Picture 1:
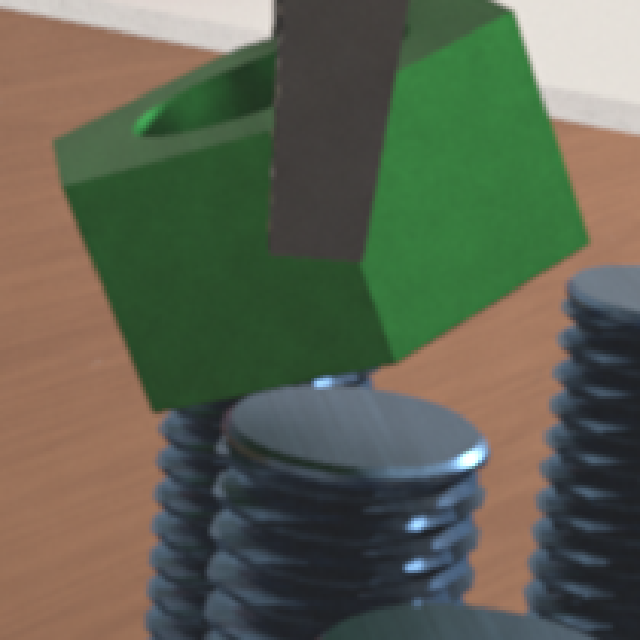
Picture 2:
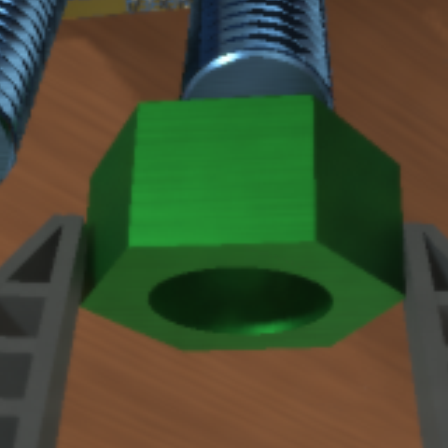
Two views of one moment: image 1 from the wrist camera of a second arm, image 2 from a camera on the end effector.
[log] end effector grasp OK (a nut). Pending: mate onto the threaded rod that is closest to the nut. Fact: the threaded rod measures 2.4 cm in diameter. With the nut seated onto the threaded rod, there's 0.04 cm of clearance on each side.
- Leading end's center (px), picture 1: (351, 299)
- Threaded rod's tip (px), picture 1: (356, 424)
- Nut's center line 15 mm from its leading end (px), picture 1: (292, 138)
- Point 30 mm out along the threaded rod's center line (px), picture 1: (390, 83)
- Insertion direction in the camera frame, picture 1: [-0.08, 0.95, 0.31]
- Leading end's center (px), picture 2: (242, 168)
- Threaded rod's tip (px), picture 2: (256, 119)
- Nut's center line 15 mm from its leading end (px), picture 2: (240, 266)
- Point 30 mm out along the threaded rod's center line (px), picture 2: (255, 252)
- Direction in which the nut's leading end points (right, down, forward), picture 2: [-0.02, -0.87, 0.50]
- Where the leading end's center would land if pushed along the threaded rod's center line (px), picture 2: (243, 125)
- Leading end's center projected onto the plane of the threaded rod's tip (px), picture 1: (340, 416)

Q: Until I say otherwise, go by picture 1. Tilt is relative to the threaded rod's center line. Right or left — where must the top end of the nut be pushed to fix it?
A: It must be pushed to the right.

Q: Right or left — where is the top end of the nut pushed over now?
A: It is pushed over to the left.

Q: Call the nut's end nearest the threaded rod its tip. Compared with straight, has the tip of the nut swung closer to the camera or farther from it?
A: farther

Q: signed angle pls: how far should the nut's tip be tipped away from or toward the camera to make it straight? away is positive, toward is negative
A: -2°

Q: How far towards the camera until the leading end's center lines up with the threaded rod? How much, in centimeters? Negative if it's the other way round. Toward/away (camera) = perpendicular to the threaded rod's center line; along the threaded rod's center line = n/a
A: 0.18

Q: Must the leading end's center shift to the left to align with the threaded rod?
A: No

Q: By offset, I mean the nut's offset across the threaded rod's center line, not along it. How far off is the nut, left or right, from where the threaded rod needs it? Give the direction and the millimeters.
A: 1.4 mm left

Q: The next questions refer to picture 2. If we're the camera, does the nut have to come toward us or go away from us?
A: toward us

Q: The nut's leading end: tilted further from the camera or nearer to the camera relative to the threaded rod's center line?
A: Nearer
